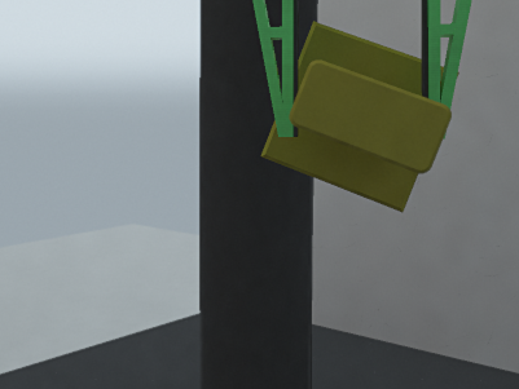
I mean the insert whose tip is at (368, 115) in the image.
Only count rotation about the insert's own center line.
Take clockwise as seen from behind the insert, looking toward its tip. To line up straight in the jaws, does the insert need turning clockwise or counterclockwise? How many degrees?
21° clockwise

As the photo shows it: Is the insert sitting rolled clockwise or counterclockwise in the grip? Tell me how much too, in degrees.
21° clockwise

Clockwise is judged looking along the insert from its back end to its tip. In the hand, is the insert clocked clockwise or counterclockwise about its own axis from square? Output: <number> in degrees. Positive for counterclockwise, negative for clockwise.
21

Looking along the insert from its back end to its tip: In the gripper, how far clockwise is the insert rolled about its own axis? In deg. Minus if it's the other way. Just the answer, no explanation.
-21
